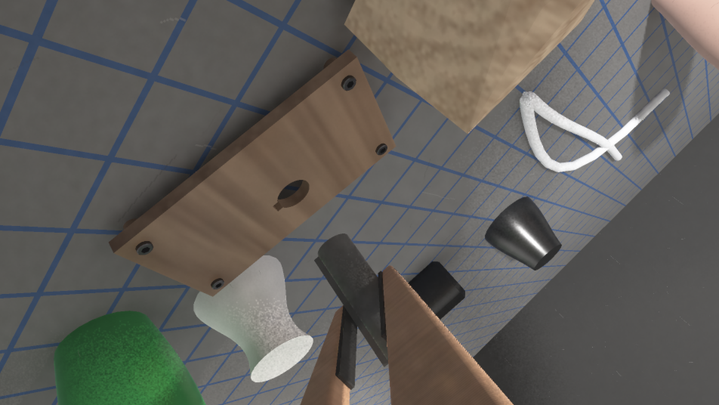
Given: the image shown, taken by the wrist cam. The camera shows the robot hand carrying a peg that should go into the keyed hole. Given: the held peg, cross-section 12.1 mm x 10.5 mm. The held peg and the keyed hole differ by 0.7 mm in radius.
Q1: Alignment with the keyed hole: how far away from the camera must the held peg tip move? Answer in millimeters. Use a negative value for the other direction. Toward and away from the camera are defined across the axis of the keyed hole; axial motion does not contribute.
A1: 5

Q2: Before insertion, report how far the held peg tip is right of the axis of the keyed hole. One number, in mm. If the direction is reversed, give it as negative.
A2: 0

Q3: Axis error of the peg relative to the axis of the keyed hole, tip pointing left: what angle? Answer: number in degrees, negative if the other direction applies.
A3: -3

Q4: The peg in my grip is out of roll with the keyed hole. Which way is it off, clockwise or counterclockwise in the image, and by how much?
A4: Counterclockwise, by 12°.

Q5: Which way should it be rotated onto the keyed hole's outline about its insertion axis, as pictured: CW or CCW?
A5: CW
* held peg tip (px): x=333, y=245
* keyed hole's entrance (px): x=293, y=193
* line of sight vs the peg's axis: 65 degrees
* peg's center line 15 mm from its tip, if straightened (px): x=362, y=283
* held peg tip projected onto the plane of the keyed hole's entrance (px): x=288, y=187
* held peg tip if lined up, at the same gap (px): x=338, y=250
